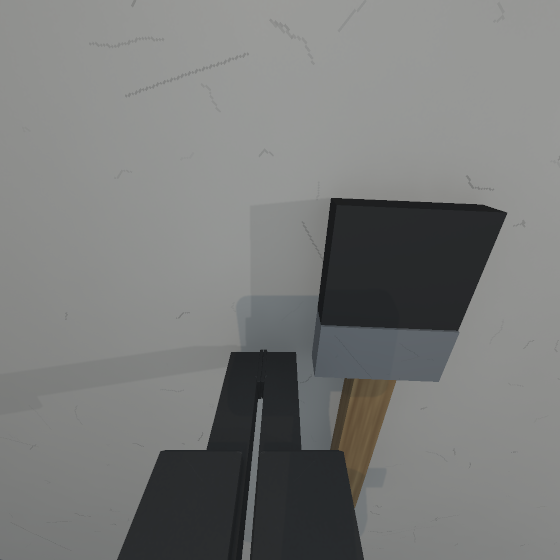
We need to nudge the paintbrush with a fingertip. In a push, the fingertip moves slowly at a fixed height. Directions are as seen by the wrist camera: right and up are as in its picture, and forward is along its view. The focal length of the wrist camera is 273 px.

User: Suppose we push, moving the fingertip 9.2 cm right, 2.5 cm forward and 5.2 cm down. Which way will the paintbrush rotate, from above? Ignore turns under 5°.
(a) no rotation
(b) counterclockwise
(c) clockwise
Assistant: b
